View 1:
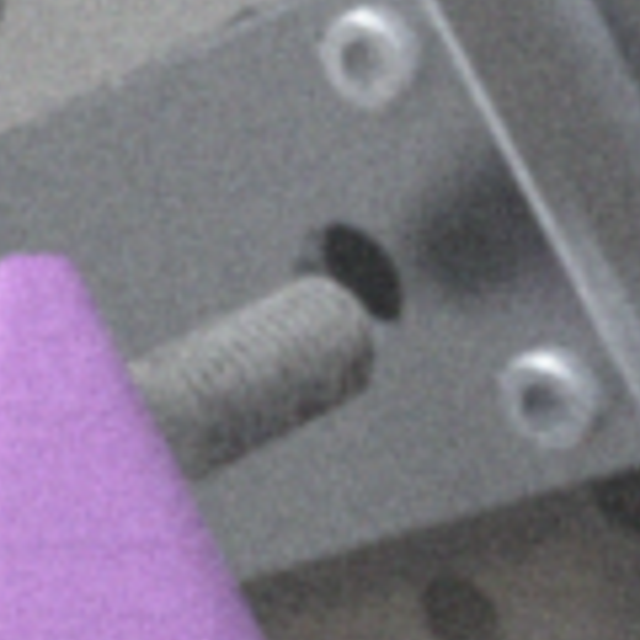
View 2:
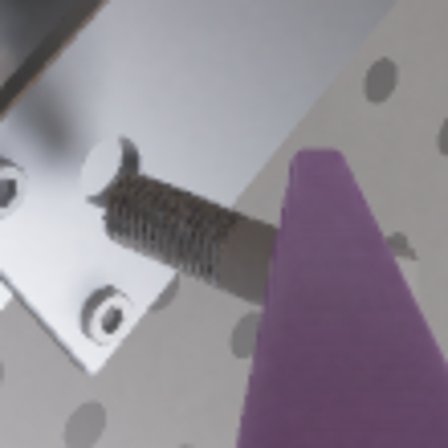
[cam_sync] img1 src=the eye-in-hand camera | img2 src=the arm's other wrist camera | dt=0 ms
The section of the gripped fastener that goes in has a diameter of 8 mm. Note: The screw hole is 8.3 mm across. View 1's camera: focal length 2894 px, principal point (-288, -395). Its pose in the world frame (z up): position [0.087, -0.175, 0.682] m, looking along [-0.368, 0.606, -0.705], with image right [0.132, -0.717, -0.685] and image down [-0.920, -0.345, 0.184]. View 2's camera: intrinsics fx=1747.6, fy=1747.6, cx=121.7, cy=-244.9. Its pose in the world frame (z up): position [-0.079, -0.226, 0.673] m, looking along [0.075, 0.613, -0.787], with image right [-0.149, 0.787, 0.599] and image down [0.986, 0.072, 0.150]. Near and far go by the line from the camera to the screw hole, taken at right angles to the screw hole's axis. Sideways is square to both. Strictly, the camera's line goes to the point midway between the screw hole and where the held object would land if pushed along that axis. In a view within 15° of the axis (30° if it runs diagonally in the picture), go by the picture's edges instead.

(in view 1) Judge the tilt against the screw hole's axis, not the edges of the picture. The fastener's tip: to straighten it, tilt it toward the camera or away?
Away, by 6°.
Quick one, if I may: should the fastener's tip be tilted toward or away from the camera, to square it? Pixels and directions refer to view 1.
Away
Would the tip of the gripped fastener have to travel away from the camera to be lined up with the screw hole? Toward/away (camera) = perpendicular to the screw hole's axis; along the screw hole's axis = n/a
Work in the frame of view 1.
yes
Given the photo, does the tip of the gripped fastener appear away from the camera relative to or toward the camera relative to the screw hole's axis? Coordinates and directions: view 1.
toward
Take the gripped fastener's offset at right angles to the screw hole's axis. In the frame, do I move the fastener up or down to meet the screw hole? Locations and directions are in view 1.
up
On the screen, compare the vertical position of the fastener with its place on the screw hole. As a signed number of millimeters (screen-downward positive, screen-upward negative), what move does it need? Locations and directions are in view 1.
-2.2 mm
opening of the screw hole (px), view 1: (348, 282)
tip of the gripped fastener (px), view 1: (332, 336)
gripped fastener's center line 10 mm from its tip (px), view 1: (226, 389)
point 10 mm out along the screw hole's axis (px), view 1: (265, 337)
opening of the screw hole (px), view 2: (110, 171)
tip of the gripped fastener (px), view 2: (127, 207)
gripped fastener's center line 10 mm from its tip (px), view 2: (196, 236)
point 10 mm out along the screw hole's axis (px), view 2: (166, 203)
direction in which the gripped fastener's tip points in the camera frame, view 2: [-0.71, -0.12, 0.70]
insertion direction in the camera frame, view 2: [-0.60, -0.15, 0.79]
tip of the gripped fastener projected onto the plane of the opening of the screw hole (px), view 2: (85, 182)
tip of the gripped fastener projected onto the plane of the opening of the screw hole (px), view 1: (394, 294)
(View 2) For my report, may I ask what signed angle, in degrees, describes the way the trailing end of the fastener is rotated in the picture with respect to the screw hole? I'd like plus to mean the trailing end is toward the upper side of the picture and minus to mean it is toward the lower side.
+6°
